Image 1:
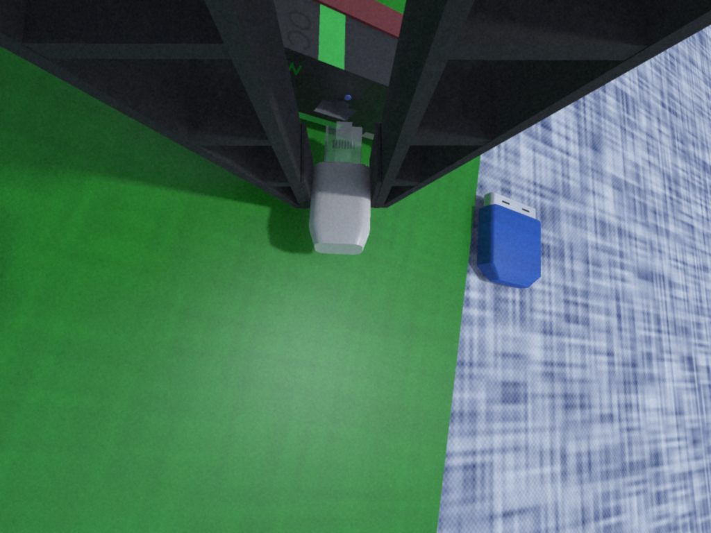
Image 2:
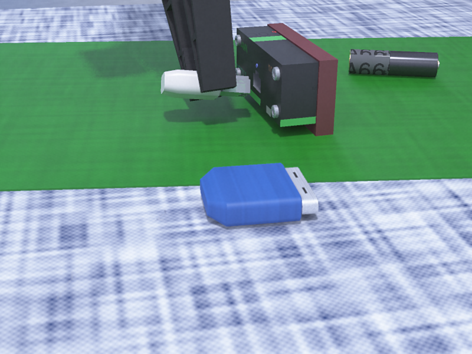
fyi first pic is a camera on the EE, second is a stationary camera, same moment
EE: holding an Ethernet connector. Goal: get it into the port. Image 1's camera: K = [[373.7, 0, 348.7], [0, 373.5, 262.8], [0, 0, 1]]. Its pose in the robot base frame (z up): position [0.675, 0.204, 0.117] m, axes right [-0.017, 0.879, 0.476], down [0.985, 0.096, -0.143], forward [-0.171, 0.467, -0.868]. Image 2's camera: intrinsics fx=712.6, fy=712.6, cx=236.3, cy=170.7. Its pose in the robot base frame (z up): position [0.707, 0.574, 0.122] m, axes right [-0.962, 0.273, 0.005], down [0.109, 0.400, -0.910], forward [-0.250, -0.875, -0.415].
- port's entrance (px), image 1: (335, 110)
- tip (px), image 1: (344, 132)
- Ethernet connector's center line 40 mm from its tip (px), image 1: (338, 244)
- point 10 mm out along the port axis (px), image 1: (334, 139)
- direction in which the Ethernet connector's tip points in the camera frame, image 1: [0.04, -0.95, 0.31]
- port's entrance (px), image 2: (256, 82)
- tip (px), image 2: (247, 88)
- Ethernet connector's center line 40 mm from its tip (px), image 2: (165, 83)
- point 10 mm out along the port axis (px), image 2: (237, 84)
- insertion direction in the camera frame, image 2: [0.96, -0.11, 0.25]
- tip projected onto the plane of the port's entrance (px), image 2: (259, 87)
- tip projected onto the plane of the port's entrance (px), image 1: (344, 116)

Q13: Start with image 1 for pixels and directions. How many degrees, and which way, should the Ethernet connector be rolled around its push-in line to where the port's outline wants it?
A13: 27.4° clockwise.

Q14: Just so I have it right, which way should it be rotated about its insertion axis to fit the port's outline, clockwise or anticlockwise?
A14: Clockwise

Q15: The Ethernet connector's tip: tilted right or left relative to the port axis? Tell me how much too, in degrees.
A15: right, 1.4°

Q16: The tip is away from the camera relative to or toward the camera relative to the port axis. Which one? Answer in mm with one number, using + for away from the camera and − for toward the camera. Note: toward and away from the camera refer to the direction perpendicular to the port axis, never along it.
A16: 2.9

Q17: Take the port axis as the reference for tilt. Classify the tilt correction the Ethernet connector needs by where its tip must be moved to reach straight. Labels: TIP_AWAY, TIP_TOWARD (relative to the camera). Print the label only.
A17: TIP_TOWARD

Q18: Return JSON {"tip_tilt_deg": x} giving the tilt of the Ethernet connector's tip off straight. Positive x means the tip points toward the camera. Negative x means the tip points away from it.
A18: {"tip_tilt_deg": -8.4}

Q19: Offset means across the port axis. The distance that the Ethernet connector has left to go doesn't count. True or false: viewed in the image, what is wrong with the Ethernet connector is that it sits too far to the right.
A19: True

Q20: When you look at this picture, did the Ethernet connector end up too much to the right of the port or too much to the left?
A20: right

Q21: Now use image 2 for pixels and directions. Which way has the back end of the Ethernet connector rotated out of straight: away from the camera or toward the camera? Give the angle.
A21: Away from the camera, 2.6°

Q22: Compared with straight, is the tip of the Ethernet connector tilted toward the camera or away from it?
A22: The tip is tilted 2.6° toward the camera.

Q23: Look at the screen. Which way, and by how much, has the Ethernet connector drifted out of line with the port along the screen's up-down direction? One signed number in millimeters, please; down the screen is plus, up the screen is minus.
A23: +2.4 mm

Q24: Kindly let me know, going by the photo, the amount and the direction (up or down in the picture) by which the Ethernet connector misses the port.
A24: Down, 2.4 mm
